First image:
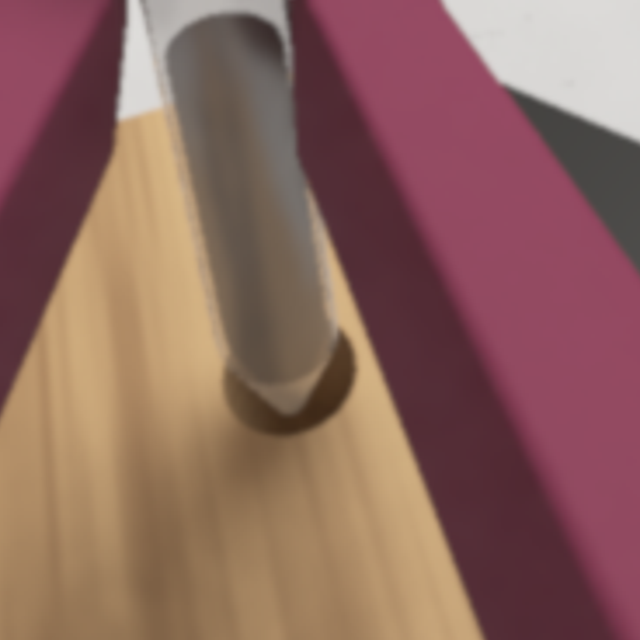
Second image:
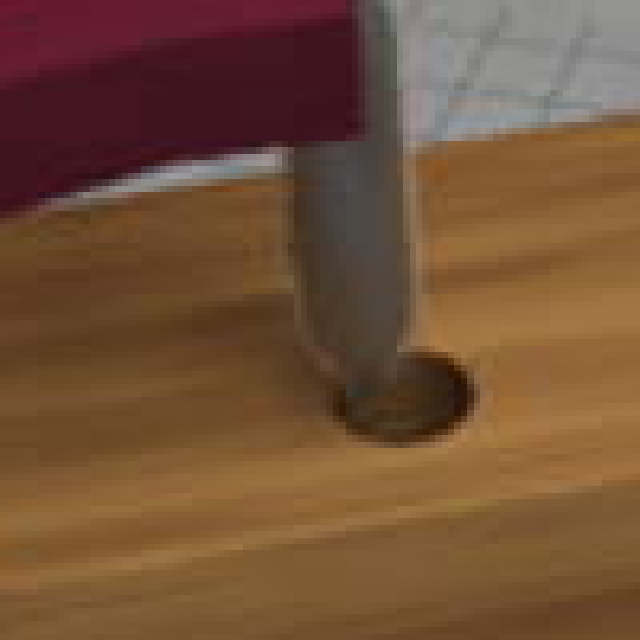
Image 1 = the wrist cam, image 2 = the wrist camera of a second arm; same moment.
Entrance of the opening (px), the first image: x=288, y=371
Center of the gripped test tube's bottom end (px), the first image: x=289, y=400
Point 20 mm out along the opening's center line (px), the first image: x=249, y=249
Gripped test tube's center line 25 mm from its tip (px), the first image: x=259, y=239
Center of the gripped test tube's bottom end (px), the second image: x=366, y=395
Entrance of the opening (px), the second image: x=402, y=396
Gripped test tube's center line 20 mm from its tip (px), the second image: x=354, y=258
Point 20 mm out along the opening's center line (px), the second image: x=391, y=246
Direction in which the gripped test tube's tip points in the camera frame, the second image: [0.04, 0.70, 0.71]
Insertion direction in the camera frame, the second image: [0.04, 0.76, 0.65]
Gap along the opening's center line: 0.3 mm
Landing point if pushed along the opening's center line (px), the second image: x=366, y=398
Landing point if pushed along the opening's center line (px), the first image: x=290, y=402
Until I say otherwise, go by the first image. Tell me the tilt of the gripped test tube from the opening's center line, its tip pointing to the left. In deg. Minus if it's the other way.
5
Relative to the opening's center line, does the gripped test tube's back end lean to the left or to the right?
Right
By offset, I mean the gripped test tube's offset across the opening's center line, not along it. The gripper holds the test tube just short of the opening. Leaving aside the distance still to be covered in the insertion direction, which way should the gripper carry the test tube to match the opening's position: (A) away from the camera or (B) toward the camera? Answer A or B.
A
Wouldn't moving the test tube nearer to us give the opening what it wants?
No
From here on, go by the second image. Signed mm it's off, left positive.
3.7 mm
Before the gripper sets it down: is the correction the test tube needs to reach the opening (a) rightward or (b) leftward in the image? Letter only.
a
